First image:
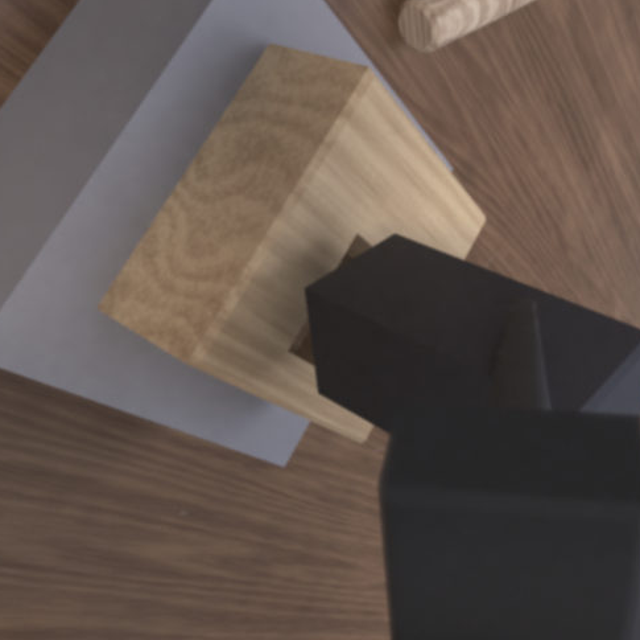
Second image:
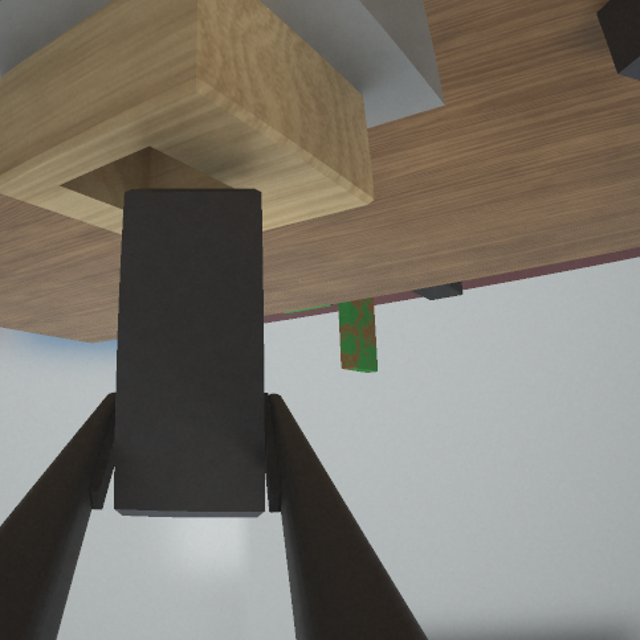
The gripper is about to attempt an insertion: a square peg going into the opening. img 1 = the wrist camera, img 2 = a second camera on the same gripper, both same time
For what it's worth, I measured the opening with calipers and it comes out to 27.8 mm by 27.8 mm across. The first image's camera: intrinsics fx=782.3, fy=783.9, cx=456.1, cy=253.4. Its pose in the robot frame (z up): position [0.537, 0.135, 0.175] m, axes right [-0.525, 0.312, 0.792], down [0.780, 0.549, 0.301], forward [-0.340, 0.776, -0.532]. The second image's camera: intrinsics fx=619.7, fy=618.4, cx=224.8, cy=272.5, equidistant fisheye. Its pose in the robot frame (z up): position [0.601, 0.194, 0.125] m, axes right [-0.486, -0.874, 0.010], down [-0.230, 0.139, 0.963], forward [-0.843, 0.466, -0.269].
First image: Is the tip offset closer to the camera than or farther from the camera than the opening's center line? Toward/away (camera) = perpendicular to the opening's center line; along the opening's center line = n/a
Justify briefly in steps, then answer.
The first image: tip at (352, 310), opening at (357, 315)
The second image: tip at (195, 210), opening at (148, 187)
Let g be the gap along the axis, d the offset away from the first image's camera, and s the offset downward in the first image
s ≈ -0.6 mm
In the first image it looks -1.3 mm out along the axis: 0.8 g + 0.6 d = -1.3
In the second image it looks 9.3 mm across the axis (right is positive): -0.62 d - 0.79 s = 9.3
Solving: g = 9.1 mm, d = -14.2 mm
Answer: closer
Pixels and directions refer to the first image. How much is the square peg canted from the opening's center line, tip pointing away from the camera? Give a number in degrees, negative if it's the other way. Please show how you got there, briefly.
Tip at (352, 310)
30 mm back along its center line: (476, 368)
If it were straight, that would be at (475, 368)
The difference has a component of 1.1 px farther from the camera
At about 2.64 px/mm, that's 1.1 / 2.64 = 0.4 mm
Its rear end leans asin(0.4 / 30) = 1° that way, so its tip points closer to the camera
Answer: -1
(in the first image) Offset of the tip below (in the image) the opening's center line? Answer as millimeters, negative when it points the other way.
-0.6
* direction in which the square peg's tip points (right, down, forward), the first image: [-0.80, -0.31, 0.52]
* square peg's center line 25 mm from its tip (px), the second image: (193, 336)
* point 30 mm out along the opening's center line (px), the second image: (144, 324)
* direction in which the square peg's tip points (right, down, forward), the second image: [0.00, -0.97, 0.26]
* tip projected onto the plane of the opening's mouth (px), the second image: (196, 167)
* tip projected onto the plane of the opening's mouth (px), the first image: (319, 294)
